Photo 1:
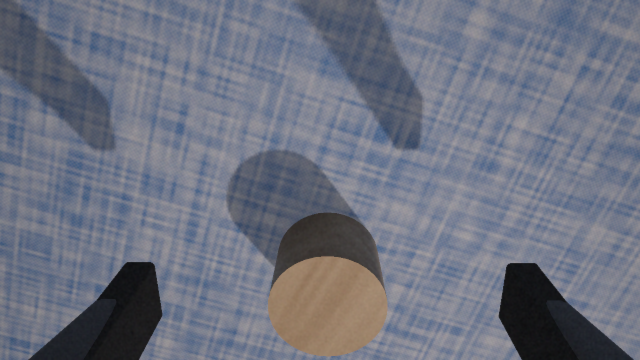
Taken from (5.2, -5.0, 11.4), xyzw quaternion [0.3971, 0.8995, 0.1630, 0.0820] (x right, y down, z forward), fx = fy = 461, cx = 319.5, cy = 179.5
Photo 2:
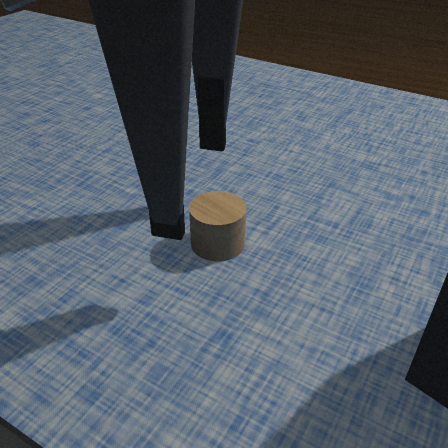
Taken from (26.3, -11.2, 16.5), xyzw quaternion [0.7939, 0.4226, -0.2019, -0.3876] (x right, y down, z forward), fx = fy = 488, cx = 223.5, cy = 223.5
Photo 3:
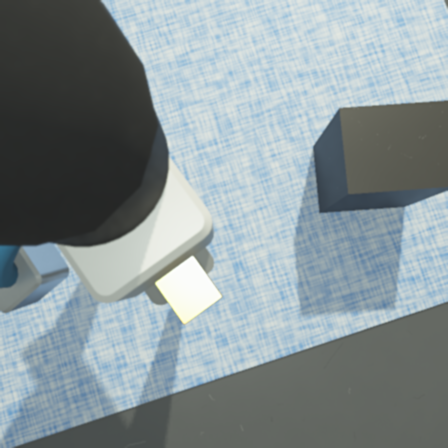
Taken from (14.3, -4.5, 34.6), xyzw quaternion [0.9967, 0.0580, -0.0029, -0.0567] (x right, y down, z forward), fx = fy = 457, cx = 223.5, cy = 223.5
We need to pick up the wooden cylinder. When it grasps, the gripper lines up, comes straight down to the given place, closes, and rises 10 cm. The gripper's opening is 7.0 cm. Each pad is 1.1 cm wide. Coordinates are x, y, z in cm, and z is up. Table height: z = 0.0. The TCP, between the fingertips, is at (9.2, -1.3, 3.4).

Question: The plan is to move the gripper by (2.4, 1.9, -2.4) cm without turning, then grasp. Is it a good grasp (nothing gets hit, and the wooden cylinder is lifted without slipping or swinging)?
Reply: No

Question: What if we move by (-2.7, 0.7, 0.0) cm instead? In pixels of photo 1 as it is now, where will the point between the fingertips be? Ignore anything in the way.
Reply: (450, 222)

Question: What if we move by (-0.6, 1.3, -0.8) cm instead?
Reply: (391, 287)

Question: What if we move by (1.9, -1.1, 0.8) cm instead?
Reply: (217, 344)

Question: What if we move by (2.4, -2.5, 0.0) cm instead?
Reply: (162, 292)
